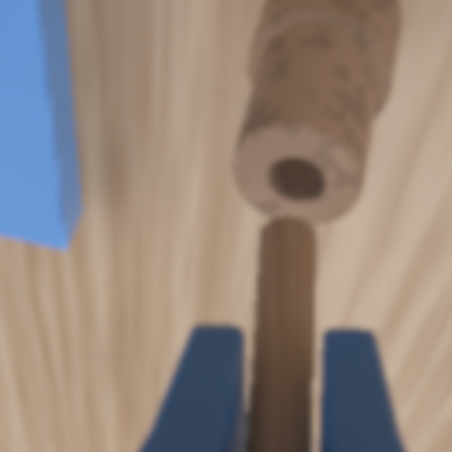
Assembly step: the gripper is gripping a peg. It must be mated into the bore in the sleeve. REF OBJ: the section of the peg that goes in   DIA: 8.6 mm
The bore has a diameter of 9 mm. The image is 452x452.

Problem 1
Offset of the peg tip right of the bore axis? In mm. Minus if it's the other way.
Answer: 0.5
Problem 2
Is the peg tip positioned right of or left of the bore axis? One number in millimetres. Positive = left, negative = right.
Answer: -0.5
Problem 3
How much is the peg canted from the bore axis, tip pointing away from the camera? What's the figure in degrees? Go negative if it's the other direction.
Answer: 1
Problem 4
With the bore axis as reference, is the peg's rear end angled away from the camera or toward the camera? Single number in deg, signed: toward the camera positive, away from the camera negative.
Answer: 1
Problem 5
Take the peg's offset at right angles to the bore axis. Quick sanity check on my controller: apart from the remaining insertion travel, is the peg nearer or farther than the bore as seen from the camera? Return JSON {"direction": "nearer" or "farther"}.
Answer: {"direction": "farther"}
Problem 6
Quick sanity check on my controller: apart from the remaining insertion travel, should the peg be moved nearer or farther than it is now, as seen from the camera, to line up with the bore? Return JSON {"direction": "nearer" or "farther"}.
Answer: {"direction": "nearer"}
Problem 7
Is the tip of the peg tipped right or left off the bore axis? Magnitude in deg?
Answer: left, 7 deg
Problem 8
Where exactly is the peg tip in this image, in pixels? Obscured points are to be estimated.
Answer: [288, 233]
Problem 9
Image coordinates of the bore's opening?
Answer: [296, 180]
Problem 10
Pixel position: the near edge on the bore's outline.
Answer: [301, 158]
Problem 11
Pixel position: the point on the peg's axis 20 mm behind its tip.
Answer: [283, 342]
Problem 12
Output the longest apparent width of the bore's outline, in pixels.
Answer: 59 px
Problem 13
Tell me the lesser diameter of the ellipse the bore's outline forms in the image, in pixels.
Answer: 43 px
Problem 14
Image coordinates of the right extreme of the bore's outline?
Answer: [325, 187]
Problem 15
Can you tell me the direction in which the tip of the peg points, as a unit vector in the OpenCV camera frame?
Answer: [0.02, -0.86, 0.52]
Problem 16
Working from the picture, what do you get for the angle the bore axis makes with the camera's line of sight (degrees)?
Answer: 44 deg
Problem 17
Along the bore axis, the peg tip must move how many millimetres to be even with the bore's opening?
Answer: 9.7 mm
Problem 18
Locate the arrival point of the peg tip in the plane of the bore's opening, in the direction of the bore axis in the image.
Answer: [298, 187]
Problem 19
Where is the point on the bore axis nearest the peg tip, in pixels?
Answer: [286, 226]
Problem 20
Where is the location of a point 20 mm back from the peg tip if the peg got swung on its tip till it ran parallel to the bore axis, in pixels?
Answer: [264, 340]
